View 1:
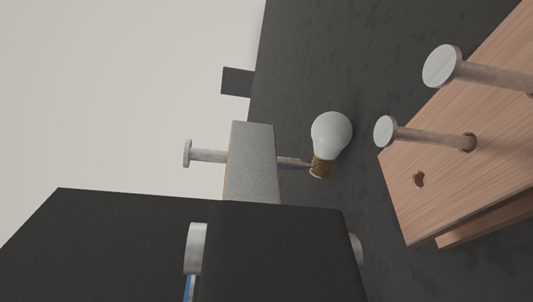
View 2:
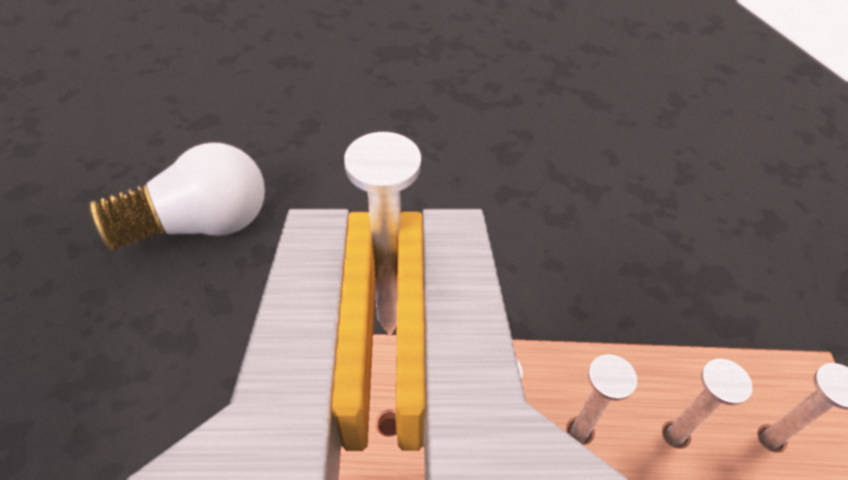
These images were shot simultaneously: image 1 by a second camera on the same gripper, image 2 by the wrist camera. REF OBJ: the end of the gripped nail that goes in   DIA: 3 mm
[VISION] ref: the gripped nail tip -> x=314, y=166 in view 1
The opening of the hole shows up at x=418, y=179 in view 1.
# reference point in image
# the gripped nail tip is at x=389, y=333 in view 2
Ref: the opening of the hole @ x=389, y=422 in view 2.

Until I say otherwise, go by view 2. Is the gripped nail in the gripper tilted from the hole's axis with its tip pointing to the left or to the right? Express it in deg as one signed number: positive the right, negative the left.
0
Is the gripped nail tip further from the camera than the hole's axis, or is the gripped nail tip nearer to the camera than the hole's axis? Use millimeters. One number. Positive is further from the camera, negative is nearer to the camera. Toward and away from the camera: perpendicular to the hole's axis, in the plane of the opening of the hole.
-0.2
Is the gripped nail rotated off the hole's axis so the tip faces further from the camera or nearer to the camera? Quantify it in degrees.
1° further
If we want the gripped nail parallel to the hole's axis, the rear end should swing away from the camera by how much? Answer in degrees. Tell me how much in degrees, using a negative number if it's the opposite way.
1
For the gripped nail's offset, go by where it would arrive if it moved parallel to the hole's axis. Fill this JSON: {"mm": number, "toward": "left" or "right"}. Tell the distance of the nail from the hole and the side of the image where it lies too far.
{"mm": 0.9, "toward": "right"}
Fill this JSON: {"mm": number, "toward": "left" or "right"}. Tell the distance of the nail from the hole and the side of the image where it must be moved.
{"mm": 0.9, "toward": "left"}
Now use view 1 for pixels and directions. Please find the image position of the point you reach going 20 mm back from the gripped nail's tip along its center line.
x=233, y=158
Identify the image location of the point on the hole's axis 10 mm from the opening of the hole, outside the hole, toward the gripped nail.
x=385, y=175
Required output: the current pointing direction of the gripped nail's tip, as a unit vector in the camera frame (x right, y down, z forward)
[0.98, 0.11, 0.18]
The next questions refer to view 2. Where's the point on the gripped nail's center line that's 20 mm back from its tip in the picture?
x=385, y=235
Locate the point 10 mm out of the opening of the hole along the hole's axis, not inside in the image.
x=387, y=397
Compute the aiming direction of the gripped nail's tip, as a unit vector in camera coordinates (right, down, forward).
[-0.03, 0.62, 0.79]
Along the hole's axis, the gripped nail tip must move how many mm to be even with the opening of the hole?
29.8 mm
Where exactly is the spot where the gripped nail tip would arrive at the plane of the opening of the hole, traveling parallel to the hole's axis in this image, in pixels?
x=395, y=423
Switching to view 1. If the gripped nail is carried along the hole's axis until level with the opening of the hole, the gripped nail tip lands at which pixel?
x=421, y=177
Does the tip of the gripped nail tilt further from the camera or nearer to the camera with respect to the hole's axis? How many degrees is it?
1° further
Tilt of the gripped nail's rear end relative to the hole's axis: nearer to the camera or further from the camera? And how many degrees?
1° nearer
